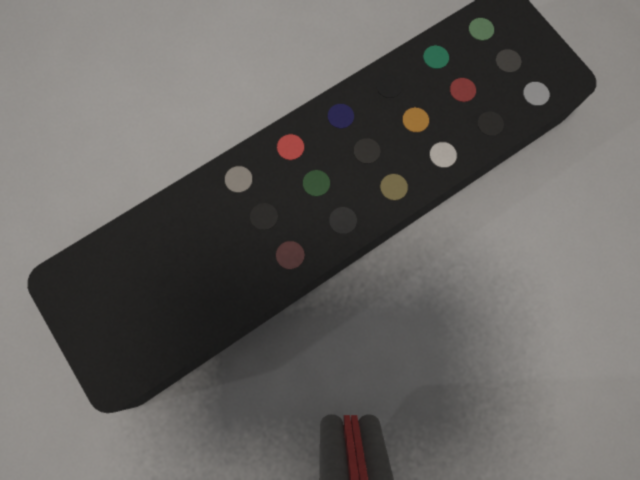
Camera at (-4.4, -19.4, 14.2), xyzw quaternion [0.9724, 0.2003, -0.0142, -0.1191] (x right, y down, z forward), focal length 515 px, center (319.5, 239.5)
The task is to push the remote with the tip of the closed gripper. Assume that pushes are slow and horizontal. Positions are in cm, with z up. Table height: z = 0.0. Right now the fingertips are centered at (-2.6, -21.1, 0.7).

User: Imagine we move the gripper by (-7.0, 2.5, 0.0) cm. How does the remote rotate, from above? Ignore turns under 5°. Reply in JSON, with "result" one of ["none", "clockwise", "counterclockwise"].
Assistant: {"result": "clockwise"}

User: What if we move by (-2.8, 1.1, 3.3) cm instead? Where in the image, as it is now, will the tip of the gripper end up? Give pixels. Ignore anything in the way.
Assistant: (248, 366)

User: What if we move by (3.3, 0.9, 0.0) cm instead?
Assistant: (489, 477)

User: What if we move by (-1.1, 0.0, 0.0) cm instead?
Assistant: (309, 439)

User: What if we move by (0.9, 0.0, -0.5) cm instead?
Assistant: (380, 468)
